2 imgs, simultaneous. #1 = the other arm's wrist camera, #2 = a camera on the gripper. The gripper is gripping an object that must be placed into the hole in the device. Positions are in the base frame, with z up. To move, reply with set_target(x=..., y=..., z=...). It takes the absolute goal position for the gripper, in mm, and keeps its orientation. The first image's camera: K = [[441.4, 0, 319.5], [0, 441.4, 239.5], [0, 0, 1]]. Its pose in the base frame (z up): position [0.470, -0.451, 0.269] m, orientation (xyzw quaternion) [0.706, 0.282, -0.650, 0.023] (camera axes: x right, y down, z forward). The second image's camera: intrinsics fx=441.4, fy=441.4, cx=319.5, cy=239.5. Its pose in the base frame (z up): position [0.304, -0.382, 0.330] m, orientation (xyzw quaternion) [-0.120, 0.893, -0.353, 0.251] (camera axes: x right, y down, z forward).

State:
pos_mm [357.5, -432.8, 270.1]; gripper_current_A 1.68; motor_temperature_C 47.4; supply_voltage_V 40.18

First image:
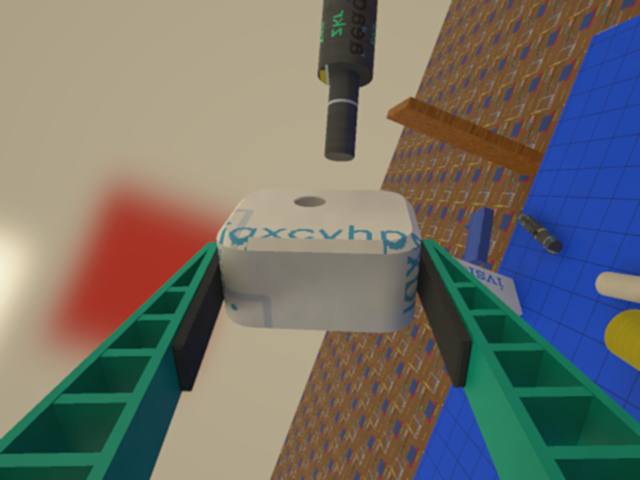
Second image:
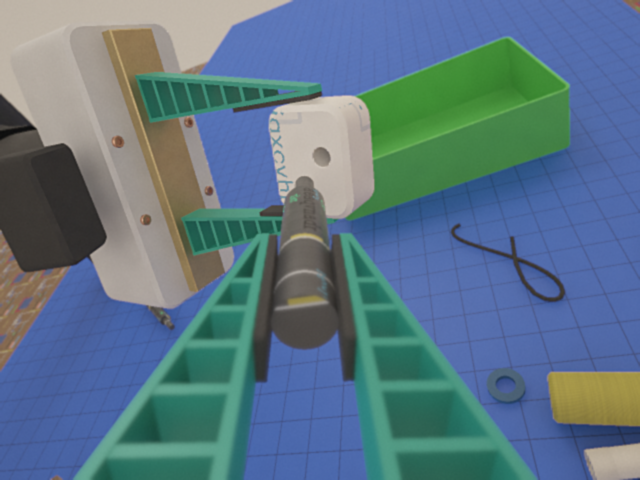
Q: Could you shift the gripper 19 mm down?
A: set_target(x=357.5, y=-432.8, z=251.1)
